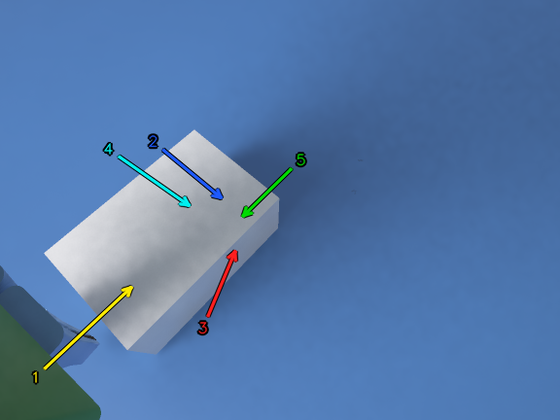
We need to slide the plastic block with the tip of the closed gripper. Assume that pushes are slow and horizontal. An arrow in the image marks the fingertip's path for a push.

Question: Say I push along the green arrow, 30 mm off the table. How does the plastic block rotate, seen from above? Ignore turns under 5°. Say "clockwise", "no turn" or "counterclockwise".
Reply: clockwise
